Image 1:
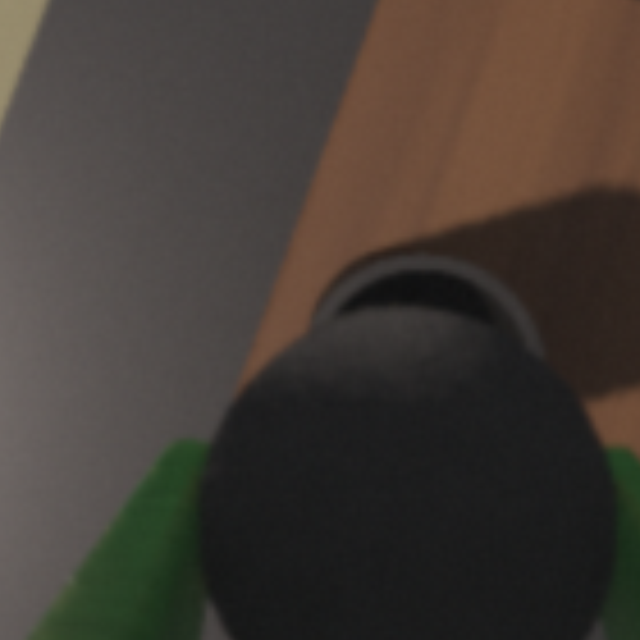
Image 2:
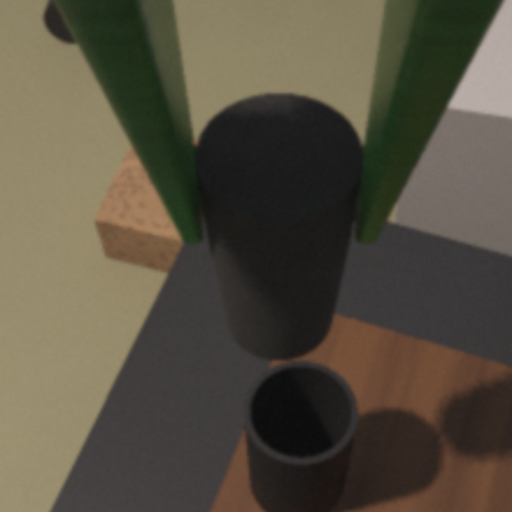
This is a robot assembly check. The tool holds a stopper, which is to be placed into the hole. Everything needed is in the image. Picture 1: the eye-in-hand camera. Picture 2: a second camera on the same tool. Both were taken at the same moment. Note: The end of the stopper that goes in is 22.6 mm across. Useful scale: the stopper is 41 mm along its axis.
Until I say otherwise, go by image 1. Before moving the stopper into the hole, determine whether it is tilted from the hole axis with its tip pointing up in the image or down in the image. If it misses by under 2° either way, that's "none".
none
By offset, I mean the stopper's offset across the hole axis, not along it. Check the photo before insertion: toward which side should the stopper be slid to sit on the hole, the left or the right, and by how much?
The right, 5 mm
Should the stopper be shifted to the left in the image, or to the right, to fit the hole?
It should be shifted to the right.
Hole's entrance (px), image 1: [422, 379]
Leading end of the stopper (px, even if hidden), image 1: [386, 433]
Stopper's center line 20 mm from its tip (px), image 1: [395, 468]
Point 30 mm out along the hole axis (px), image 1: [439, 415]
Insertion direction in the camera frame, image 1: [0.01, 0.07, 1.00]
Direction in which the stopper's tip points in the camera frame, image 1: [0.01, 0.09, 1.00]
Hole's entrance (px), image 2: [300, 410]
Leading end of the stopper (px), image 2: [279, 314]
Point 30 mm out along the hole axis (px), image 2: [304, 345]
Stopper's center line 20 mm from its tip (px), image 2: [279, 247]
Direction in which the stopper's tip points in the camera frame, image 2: [0.00, 0.44, 0.90]
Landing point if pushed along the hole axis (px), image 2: [279, 411]
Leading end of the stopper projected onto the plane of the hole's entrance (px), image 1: [376, 379]
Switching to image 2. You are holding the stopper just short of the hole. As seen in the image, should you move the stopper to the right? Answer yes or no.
Yes
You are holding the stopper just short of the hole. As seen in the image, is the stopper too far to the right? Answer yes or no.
No
